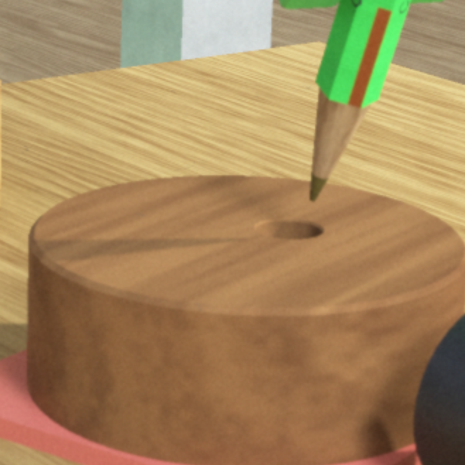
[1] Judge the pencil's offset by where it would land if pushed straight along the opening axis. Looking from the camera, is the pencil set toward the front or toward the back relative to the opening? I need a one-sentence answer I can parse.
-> It is set toward the front.
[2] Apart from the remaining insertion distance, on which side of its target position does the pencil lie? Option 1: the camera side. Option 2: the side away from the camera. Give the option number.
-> 1
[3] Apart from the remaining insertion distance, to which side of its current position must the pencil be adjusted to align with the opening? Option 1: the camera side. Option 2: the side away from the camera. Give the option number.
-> 2
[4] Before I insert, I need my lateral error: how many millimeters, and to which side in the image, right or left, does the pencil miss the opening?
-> 3.3 mm, right
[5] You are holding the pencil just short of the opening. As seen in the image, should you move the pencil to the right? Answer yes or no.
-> No
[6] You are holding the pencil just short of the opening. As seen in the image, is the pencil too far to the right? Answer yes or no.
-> Yes
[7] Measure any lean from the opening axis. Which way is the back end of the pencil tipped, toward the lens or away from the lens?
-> Toward the lens
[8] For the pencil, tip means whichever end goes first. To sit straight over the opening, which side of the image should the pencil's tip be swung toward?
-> Right
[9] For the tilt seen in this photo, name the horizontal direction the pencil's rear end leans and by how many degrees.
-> Right, 12°
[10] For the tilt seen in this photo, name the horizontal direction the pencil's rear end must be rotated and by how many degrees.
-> Left, 12°
